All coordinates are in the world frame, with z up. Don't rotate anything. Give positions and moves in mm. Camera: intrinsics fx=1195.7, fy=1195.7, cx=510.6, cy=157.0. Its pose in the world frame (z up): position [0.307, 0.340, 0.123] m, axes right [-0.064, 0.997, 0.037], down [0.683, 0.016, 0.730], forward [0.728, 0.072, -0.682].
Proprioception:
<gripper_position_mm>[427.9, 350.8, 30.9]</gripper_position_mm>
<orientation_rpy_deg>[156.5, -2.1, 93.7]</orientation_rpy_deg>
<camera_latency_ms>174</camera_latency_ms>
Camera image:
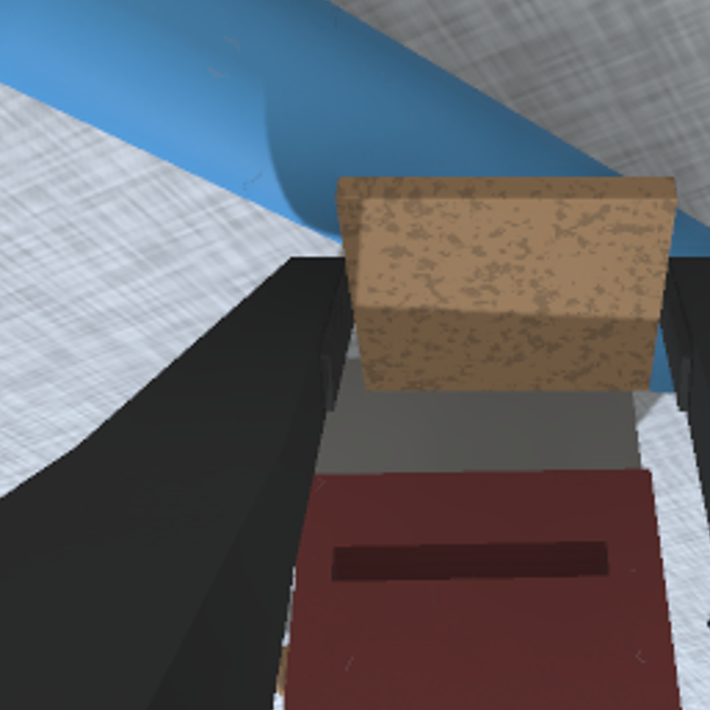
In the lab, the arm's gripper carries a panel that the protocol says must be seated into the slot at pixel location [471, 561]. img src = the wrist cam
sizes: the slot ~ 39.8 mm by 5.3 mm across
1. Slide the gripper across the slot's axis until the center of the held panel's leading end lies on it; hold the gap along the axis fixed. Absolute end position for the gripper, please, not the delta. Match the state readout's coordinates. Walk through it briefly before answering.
Now at [427.9, 350.8, 30.9]
Move by [0.1, -4.8, 12.5]
x: 427.9 + 0.1 = 428.0
y: 350.8 - 4.8 = 346.0
z: 30.9 + 12.5 = 43.4
Final answer: [428.0, 346.0, 43.4]
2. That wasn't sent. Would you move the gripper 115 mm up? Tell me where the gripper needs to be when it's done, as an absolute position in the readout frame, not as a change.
[427.9, 350.8, 145.9]
